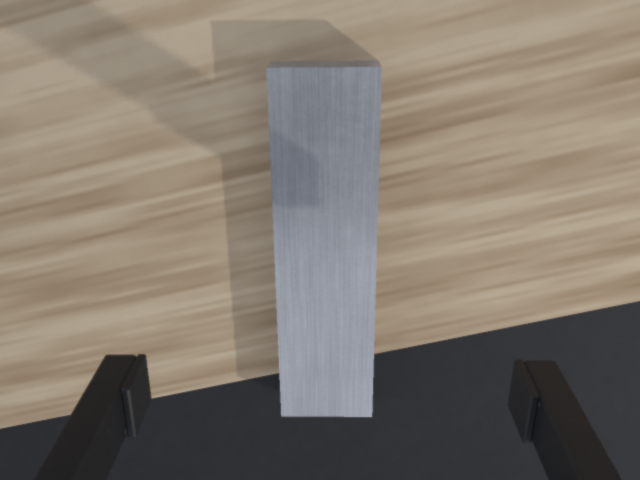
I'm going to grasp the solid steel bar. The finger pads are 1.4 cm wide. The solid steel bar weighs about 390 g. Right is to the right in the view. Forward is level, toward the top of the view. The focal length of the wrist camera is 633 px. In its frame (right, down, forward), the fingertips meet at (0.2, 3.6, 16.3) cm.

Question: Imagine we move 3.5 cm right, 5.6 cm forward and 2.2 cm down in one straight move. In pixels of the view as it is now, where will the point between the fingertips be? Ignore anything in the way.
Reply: (468, 144)

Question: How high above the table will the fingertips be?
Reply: 3.7 cm

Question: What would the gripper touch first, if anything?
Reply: Nothing
